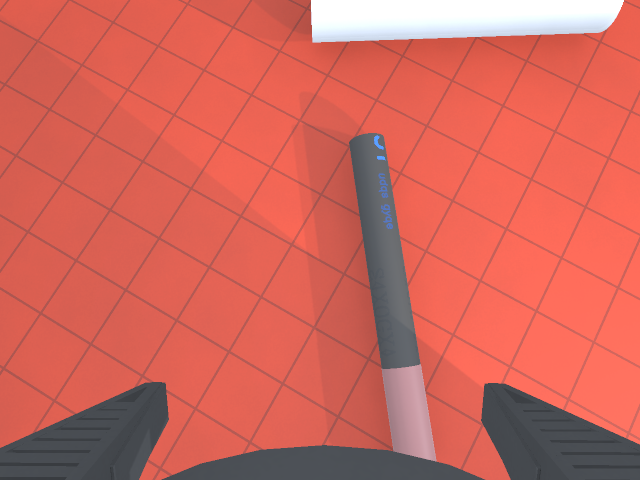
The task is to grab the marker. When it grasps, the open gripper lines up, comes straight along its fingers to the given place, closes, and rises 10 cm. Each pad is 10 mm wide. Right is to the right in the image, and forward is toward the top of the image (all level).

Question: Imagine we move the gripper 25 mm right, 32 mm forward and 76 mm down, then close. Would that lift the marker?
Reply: No

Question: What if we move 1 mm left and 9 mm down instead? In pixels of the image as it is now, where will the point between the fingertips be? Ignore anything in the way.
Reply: (318, 396)

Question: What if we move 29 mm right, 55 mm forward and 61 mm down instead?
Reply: (402, 225)

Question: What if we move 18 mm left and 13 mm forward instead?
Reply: (246, 341)

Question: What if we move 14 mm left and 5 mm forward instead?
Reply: (262, 378)
